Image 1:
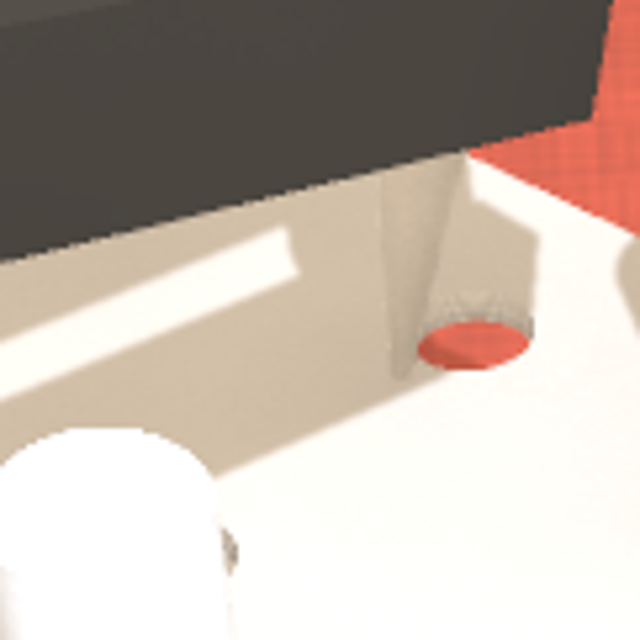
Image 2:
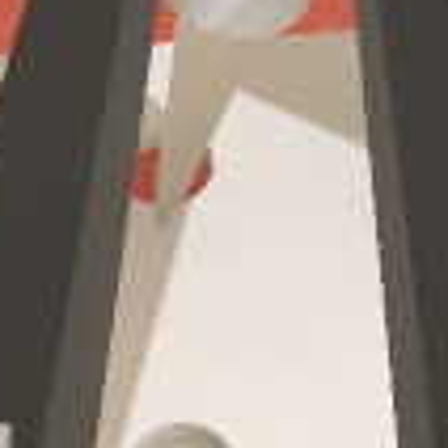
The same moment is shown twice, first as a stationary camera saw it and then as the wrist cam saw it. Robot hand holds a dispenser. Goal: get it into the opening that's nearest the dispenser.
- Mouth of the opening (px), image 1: (470, 330)
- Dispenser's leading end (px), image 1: (400, 371)
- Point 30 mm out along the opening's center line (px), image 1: (443, 20)
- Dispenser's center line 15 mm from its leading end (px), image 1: (411, 242)
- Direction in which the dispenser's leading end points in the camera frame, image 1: [-0.14, 0.53, 0.84]
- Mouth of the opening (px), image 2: (165, 165)
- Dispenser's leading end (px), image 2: (161, 222)
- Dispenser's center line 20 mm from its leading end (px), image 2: (197, 100)
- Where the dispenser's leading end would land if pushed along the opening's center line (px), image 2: (161, 224)
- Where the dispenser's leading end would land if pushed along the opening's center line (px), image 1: (400, 374)
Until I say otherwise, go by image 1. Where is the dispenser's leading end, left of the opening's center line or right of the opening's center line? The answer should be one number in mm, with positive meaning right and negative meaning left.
-6.1
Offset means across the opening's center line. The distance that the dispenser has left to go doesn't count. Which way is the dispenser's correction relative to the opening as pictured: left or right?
Right
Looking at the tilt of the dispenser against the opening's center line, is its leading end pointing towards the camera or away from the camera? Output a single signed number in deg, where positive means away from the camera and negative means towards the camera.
10
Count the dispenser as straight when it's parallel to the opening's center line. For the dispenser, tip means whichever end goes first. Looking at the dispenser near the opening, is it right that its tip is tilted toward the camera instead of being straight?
No
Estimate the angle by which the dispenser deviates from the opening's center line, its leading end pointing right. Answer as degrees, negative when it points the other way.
-8
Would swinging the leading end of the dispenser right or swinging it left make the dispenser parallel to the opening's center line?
Right
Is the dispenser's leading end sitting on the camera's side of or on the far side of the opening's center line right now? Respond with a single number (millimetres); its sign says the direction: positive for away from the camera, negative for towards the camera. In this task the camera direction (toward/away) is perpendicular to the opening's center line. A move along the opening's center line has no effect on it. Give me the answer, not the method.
-5.1
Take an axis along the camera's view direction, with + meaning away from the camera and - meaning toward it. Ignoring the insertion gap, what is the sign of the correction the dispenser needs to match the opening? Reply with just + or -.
+
